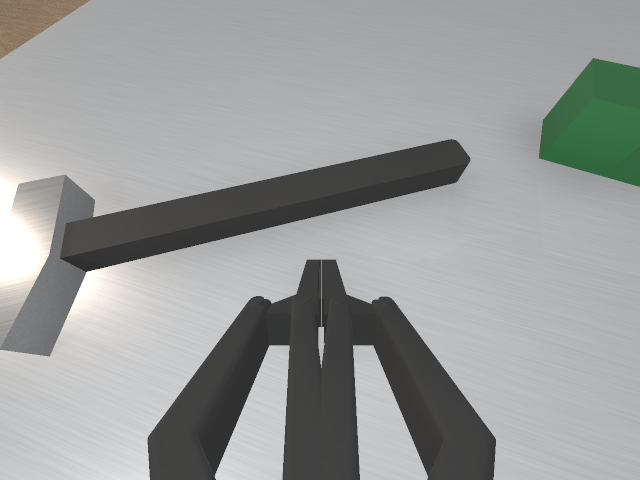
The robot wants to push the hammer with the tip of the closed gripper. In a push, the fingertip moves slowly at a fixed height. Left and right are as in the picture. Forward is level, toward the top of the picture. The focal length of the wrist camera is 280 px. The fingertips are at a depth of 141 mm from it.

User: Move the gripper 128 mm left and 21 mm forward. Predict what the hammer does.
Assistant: It slides, and turns counterclockwise by about 15° (seen from above).

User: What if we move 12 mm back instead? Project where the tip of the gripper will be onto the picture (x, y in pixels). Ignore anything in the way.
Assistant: (320, 293)

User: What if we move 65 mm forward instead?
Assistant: (321, 172)

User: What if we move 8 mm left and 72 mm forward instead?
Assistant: (308, 164)

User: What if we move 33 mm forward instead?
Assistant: (321, 215)
